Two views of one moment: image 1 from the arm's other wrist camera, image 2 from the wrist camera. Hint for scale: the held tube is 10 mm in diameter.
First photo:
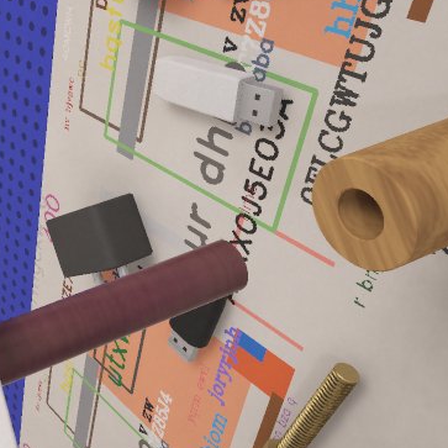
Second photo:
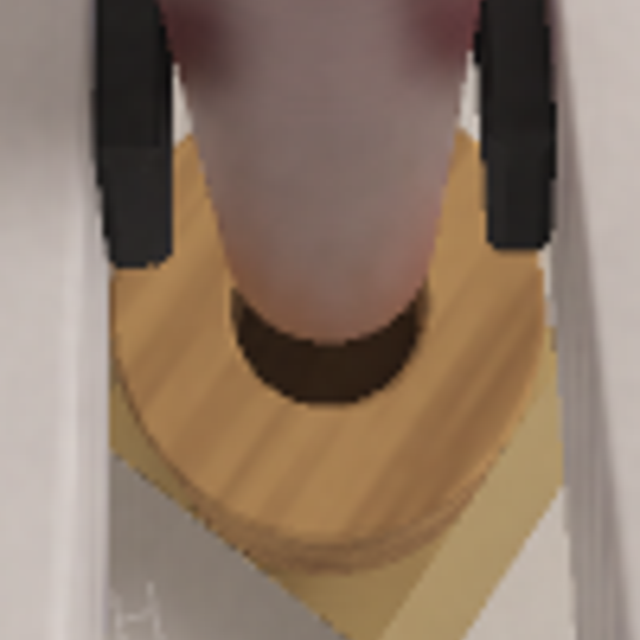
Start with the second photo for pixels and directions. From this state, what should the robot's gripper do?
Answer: It's lined up and straight, so slide it straight in.
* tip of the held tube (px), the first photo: (229, 264)
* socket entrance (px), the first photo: (358, 215)
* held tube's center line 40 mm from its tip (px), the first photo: (39, 339)
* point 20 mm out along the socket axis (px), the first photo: (278, 246)
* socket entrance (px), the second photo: (327, 302)
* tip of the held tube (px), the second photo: (329, 229)
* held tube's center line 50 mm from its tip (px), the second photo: (322, 36)
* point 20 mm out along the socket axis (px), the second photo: (325, 259)
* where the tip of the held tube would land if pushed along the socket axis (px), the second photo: (331, 302)
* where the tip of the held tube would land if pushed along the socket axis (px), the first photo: (358, 214)
